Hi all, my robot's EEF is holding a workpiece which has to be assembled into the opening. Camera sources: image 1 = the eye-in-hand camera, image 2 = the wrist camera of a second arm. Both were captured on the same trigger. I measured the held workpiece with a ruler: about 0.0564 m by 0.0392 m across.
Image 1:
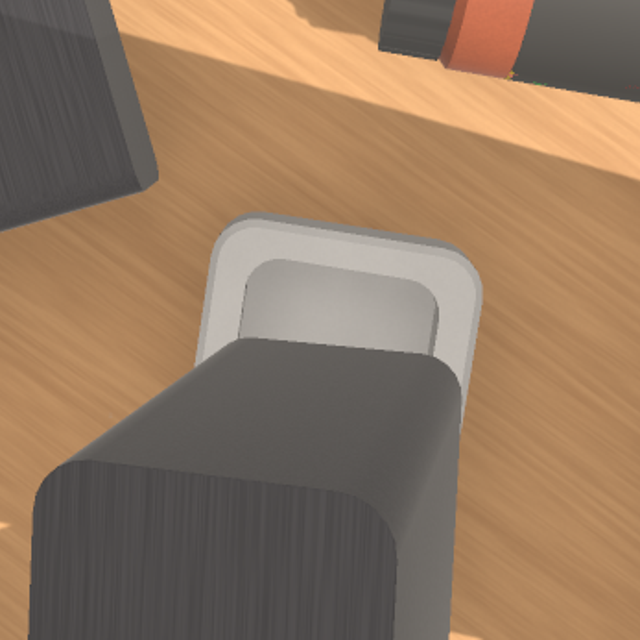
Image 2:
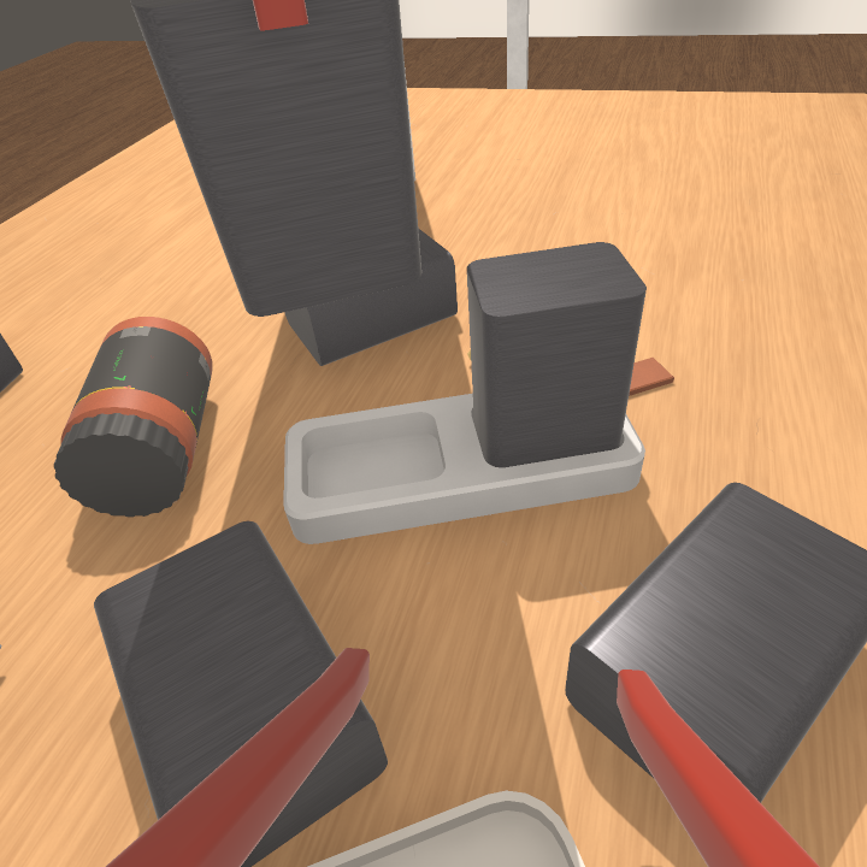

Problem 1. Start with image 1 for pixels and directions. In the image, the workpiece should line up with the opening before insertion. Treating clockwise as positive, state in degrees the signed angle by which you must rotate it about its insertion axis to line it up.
+6°
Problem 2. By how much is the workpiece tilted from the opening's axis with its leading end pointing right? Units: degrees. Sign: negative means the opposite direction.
+9
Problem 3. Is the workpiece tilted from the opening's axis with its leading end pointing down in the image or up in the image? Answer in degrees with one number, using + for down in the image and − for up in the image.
+1
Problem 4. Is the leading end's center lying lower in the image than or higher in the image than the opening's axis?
Higher
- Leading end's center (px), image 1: (327, 522)
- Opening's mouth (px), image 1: (325, 402)
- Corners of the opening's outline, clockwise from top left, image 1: (250, 253), (444, 285), (401, 552), (210, 516)
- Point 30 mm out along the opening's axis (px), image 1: (325, 437)
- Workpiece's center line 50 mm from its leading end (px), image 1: (262, 630)
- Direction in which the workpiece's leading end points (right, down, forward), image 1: [0.32, -0.04, 0.95]
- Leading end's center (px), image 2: (327, 262)
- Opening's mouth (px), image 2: (371, 452)
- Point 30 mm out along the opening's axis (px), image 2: (360, 397)
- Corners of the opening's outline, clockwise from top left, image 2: (301, 430), (433, 409), (448, 476), (301, 501)
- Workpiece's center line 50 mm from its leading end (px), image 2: (292, 108)
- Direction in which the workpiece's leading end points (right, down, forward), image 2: [0.05, 0.60, 0.80]
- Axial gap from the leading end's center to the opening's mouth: 88.2 mm
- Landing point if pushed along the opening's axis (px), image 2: (367, 453)
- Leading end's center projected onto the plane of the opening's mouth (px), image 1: (326, 395)
